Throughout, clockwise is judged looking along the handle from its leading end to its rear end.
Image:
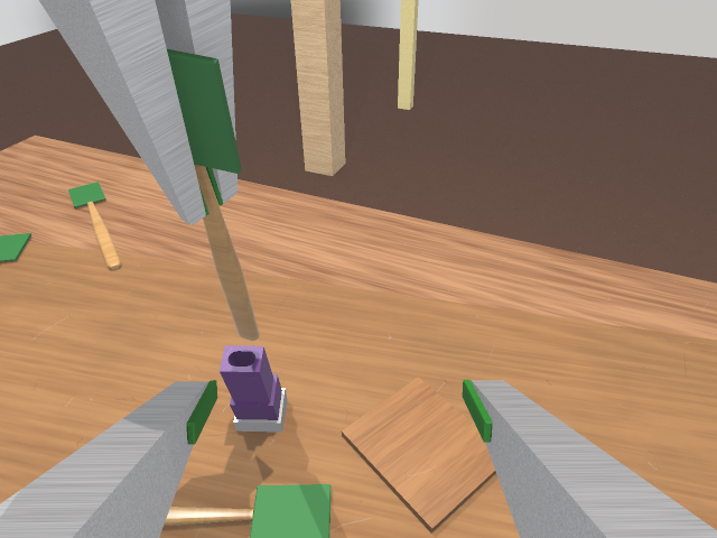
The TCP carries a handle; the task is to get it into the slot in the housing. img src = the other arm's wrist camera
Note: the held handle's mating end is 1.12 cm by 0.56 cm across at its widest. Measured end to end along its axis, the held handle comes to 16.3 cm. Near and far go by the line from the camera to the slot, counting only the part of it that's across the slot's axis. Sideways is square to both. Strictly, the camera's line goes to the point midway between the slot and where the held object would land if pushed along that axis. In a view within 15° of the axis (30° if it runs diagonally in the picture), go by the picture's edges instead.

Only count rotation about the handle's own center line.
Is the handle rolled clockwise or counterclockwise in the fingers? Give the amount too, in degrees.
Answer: Clockwise, 25.2°
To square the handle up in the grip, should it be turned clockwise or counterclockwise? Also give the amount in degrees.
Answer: Counterclockwise, 25.2°
